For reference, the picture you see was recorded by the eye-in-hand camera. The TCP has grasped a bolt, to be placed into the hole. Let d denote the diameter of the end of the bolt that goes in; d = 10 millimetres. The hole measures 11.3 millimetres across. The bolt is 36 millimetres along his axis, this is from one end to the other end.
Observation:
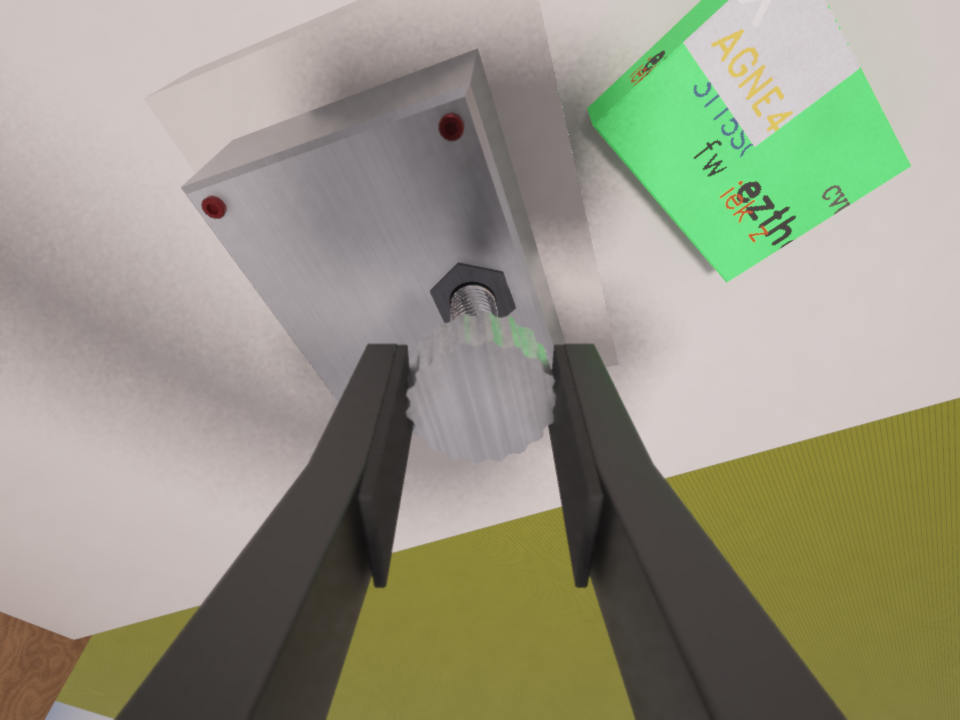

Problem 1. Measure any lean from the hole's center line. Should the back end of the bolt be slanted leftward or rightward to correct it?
It should be slanted leftward.

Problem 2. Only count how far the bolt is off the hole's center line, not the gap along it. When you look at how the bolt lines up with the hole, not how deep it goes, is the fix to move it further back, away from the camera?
Yes

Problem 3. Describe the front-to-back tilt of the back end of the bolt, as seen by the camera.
Leaning toward the camera

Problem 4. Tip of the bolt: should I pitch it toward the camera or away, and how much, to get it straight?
Toward, 10.2°
